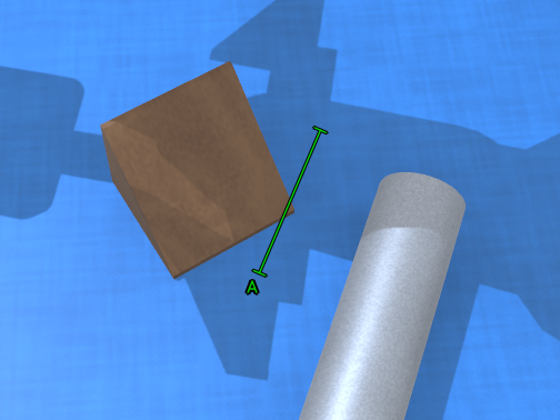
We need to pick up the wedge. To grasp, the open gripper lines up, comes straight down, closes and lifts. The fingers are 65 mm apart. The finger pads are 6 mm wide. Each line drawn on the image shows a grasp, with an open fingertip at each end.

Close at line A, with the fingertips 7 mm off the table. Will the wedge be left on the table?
Yes
